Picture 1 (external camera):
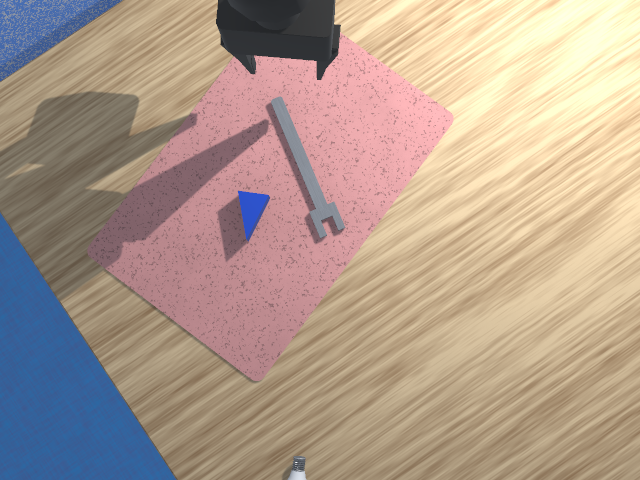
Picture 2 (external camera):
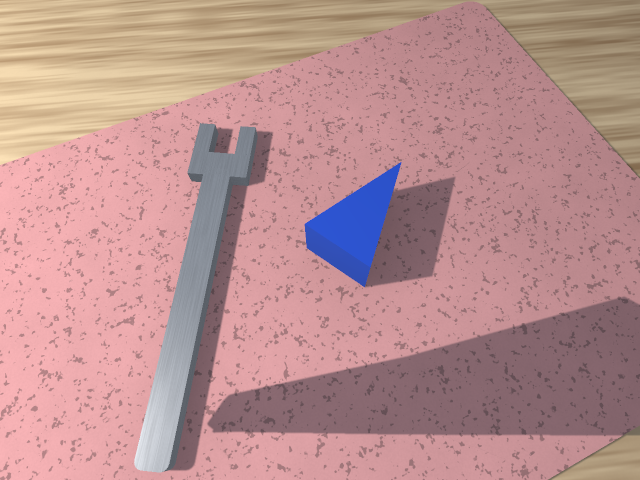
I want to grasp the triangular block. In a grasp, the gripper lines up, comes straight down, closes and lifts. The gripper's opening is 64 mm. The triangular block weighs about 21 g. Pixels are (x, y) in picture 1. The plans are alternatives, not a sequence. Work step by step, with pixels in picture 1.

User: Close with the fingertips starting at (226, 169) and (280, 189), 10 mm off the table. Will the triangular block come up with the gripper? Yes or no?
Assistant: Way in: clear.
Between the pads: nothing. They close 6 mm to the side of it.
Answer: No

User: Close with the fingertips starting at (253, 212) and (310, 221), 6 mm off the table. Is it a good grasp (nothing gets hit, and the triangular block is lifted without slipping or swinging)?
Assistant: Way in: a finger hits the triangular block at (250, 215).
Answer: No

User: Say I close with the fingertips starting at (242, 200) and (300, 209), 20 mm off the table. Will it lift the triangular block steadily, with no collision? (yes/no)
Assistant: Way in: a finger hits the triangular block at (241, 204).
Answer: no
